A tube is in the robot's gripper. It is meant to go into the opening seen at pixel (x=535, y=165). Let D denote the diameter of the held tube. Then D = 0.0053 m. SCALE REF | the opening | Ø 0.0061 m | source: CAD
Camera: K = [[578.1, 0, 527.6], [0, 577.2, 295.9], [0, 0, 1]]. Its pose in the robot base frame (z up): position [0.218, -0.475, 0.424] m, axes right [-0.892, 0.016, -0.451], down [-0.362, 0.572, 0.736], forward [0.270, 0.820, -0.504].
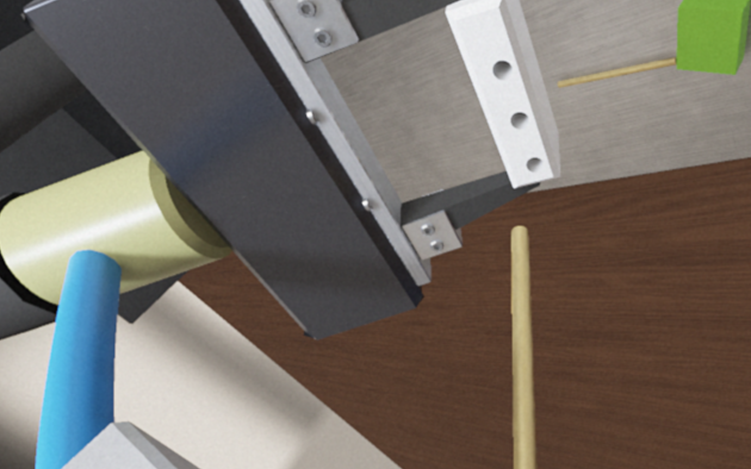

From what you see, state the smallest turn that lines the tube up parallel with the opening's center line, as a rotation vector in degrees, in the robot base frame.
[1, 2, 1]
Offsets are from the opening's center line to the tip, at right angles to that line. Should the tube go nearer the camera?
Yes
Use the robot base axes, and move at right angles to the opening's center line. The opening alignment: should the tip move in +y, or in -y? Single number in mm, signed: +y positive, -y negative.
-10.1
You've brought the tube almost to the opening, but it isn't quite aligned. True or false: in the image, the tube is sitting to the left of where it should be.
True
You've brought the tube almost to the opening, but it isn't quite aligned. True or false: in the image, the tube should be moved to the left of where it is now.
False
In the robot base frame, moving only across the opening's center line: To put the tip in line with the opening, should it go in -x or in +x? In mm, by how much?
-x, 3.7 mm
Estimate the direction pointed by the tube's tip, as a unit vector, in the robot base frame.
[0.47, 0.13, -0.87]
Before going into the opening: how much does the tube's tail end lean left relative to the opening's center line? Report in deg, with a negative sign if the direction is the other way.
-1.9
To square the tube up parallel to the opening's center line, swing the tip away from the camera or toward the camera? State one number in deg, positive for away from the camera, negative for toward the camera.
1.0
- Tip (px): (519, 232)
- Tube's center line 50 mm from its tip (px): (523, 360)
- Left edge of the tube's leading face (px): (511, 232)
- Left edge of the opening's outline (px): (525, 164)
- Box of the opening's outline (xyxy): [525, 157, 544, 172]
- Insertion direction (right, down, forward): [0.01, -0.72, 0.69]
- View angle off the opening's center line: 33.6°
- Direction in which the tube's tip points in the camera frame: [-0.03, -0.74, 0.68]
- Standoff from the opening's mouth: 22.3 mm
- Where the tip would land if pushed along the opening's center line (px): (520, 190)
